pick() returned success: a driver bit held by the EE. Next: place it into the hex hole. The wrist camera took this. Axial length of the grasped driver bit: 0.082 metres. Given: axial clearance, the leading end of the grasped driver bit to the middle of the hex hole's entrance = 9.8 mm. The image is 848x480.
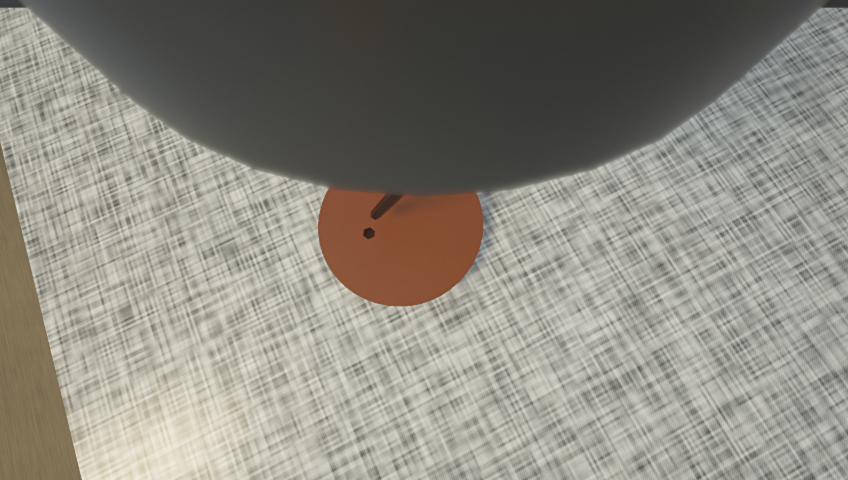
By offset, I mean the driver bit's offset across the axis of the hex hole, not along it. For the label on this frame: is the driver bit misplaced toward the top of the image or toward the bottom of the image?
Top

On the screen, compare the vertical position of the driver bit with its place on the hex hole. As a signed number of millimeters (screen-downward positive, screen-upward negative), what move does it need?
+6.7 mm

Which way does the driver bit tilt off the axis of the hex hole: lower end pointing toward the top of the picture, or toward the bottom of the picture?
Up

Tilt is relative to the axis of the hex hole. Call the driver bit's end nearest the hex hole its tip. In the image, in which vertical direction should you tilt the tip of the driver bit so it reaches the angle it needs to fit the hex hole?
Down

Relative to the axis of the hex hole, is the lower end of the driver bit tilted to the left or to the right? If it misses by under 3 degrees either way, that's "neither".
Left

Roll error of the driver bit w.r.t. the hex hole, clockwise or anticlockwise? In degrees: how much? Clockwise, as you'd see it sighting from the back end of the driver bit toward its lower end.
Anticlockwise, 8 degrees

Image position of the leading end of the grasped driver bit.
(375, 214)

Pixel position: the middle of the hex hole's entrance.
(369, 232)

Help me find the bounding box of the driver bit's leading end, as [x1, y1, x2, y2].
[370, 209, 380, 220]

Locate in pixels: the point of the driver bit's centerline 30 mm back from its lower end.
(389, 200)

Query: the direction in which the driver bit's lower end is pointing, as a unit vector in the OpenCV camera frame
[-0.32, 0.12, 0.94]

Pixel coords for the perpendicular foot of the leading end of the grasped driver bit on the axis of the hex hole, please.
(365, 228)

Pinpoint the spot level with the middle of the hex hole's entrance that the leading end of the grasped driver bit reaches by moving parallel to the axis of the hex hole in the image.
(378, 220)

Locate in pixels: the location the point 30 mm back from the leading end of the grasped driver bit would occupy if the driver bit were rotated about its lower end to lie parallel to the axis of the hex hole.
(363, 194)
